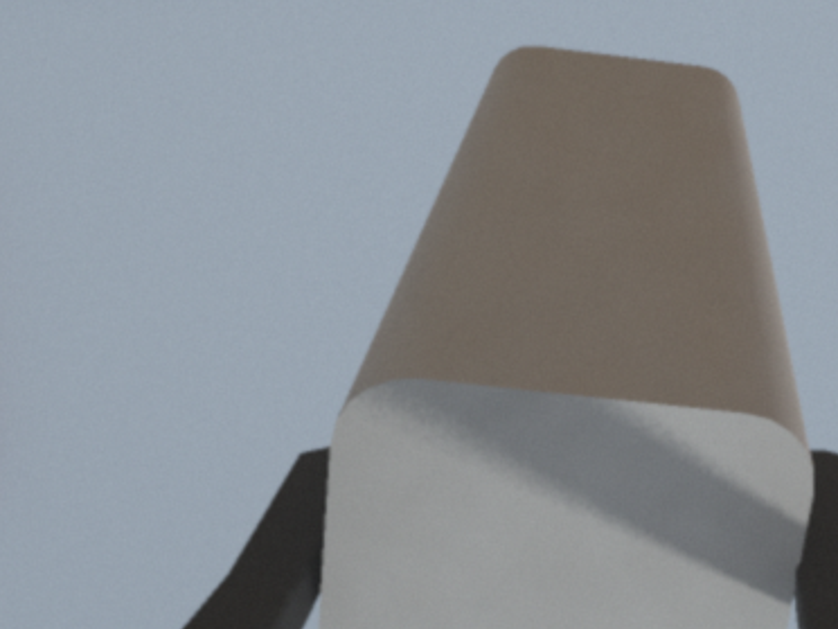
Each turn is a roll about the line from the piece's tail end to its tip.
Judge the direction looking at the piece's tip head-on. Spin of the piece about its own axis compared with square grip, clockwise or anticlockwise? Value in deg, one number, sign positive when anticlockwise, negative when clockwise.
8
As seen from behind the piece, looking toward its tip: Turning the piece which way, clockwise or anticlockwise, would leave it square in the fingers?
Anticlockwise
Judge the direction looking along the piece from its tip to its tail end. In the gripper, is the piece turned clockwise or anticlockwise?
Anticlockwise
